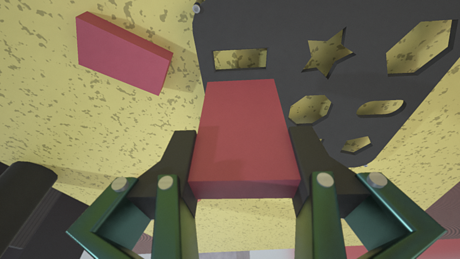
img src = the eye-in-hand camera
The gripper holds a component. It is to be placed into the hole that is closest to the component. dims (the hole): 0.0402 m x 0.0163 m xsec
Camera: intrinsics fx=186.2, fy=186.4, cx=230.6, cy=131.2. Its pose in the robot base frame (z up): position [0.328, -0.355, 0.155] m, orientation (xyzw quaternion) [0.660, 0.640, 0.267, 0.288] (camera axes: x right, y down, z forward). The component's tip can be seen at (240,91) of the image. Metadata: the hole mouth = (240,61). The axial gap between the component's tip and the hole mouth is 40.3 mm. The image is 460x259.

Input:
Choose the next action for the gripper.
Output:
It's lined up and straight, so guide it straight in.
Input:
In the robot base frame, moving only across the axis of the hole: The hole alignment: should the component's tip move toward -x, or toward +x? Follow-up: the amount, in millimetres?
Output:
0.5 mm +x
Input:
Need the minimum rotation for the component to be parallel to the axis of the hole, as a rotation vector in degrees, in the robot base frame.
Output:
[0, 0, 0]
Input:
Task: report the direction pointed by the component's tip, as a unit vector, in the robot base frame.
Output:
[0.00, 0.00, -1.00]
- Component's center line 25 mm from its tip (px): (241,118)
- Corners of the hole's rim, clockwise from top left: (212,51), (267,48), (266,69), (215,72)
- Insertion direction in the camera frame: [0.02, -0.72, 0.69]
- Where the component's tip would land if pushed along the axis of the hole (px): (239,60)
